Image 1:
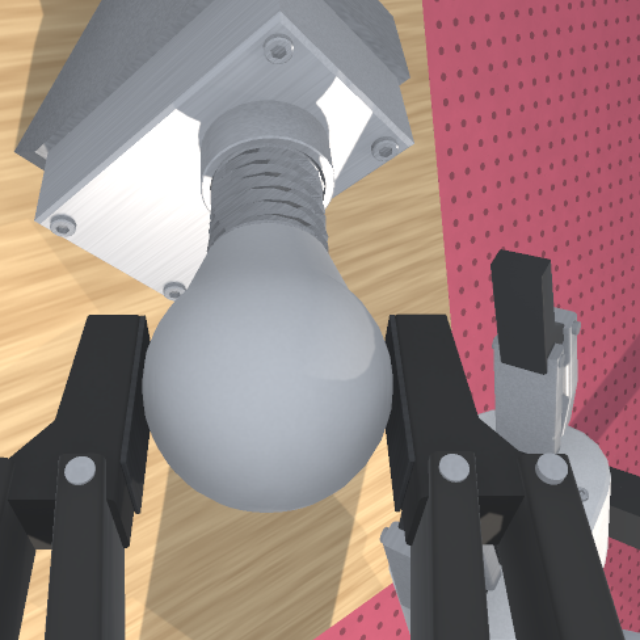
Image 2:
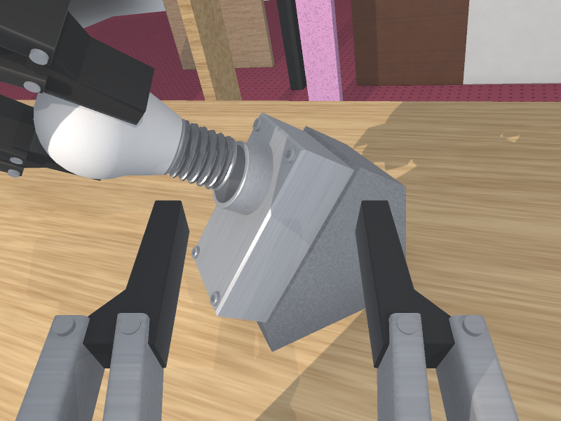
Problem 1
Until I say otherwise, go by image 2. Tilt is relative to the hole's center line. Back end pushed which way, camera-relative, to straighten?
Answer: Toward the camera.
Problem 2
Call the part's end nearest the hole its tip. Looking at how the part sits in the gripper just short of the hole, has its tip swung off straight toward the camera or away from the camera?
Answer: Its tip has swung 3° toward the camera.
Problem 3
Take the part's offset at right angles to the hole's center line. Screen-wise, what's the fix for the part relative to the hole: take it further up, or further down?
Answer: Take it further down on the screen.
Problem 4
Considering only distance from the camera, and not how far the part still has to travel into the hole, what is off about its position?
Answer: It is too far from the camera
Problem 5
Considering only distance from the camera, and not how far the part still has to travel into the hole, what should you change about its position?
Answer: Move it closer to the camera
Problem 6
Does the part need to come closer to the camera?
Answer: Yes.
